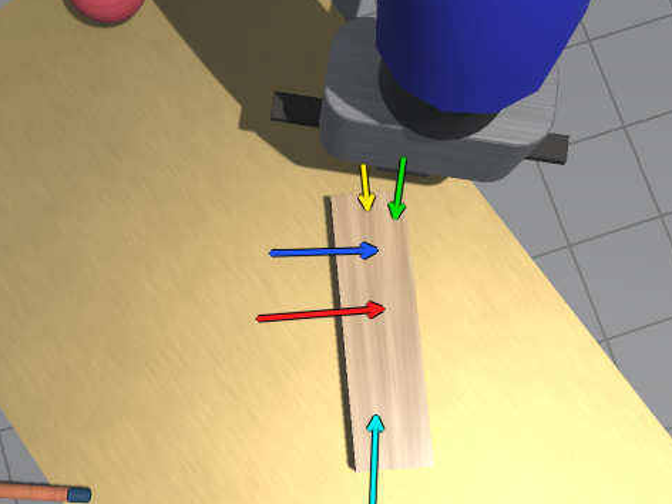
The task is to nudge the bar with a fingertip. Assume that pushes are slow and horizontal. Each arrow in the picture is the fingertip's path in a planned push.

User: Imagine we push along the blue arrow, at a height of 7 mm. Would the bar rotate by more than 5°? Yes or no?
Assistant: Yes

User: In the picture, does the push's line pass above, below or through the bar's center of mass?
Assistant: Above it

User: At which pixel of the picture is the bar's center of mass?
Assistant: (379, 328)

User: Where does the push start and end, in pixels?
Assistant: From (272, 253) to (374, 250)
